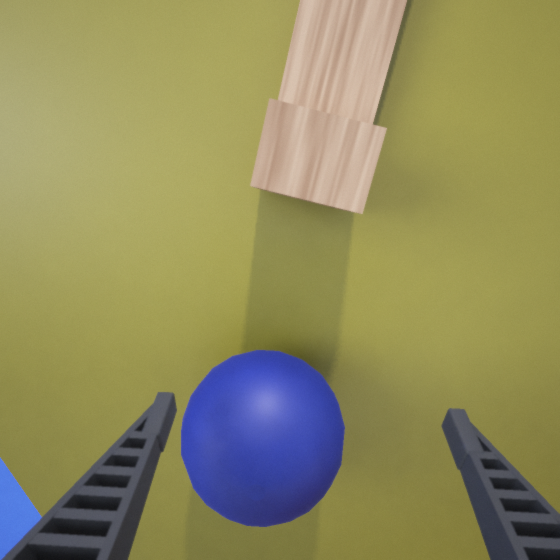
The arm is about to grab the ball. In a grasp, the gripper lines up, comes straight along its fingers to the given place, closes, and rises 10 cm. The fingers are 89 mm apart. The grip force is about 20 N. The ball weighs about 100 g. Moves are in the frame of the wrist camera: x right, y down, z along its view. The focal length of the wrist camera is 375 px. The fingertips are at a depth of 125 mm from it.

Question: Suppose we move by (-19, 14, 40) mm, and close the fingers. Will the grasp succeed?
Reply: Yes
